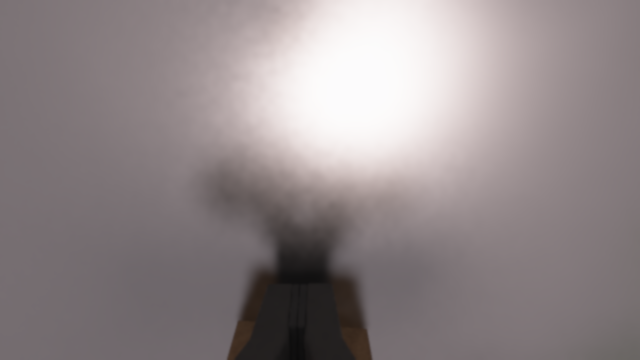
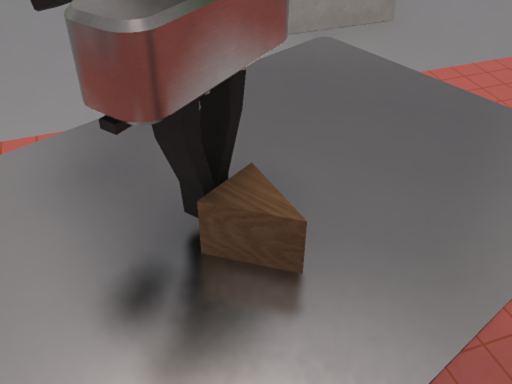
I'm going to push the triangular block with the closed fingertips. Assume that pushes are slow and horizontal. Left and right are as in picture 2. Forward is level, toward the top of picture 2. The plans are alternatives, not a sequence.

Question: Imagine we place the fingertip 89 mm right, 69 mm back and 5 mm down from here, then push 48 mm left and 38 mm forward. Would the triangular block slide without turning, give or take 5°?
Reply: Yes

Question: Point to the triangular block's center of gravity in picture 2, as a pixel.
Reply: (251, 220)

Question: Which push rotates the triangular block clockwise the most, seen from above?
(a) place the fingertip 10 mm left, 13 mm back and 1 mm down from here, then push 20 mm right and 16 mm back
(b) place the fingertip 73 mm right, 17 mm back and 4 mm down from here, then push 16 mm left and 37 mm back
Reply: (b)

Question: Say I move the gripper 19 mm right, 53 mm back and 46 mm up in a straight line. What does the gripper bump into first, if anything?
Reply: The triangular block

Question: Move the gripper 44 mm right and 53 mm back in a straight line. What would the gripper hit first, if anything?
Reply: The triangular block
